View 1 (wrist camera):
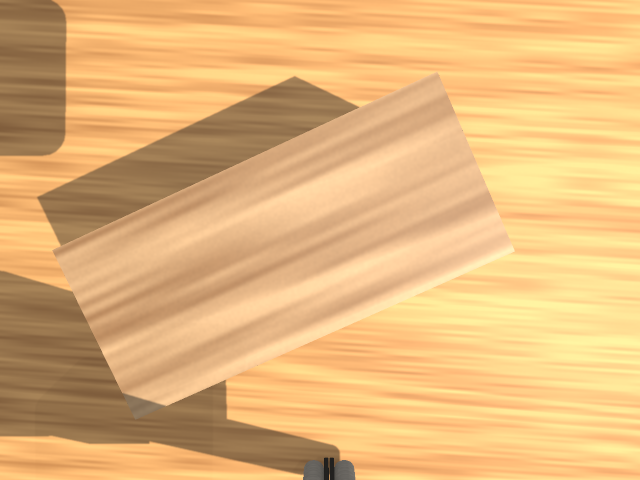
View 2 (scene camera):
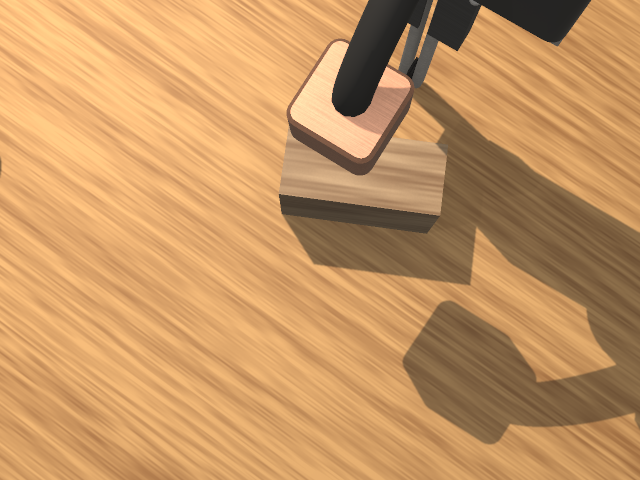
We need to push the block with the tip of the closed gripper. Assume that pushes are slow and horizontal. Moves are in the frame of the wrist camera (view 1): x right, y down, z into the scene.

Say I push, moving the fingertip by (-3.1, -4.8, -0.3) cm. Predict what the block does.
It slides, and turns clockwise by about 20° (seen from above).

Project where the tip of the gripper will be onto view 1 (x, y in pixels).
(217, 300)

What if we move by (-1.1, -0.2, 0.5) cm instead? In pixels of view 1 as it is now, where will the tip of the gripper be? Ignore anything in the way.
(291, 457)
